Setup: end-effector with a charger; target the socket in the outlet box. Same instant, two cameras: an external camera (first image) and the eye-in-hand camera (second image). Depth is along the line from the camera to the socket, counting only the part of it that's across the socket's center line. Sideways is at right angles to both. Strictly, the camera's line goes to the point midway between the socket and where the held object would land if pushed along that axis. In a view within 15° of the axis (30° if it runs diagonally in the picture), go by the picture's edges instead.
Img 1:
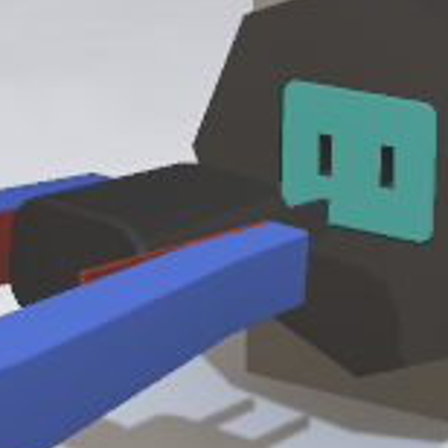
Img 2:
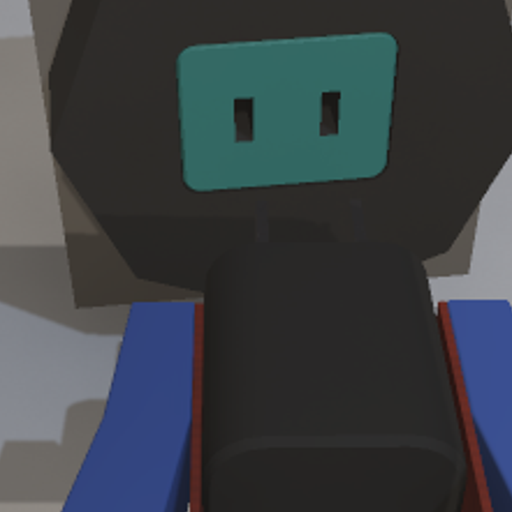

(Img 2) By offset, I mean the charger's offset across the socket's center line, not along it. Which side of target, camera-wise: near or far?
Far.

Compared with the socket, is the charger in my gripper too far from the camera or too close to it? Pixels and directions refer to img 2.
It's too far from the camera.

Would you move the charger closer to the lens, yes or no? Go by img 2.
Yes

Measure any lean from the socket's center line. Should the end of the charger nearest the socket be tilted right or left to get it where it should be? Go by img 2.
left

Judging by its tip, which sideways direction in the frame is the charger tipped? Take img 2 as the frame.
Right

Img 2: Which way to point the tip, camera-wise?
Toward the camera.
